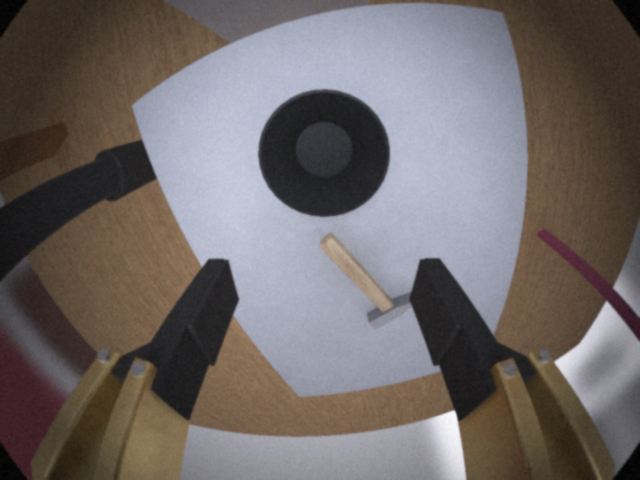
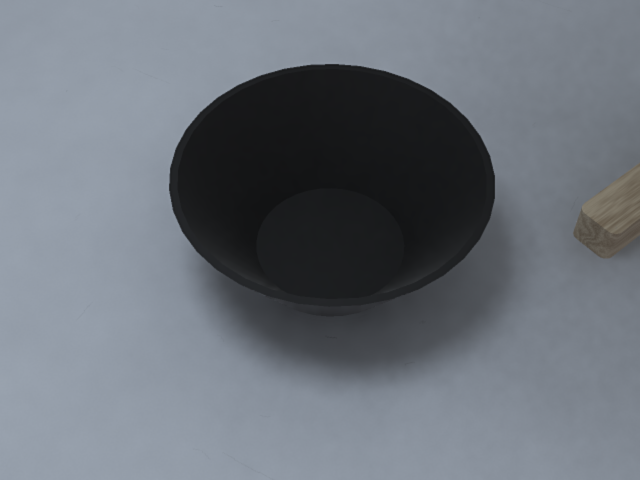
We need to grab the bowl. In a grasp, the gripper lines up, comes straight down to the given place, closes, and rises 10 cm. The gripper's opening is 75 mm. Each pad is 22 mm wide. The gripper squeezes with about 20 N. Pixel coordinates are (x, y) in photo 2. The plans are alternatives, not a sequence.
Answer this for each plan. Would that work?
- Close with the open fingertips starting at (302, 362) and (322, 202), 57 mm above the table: No
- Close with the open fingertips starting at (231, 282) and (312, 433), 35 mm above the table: No
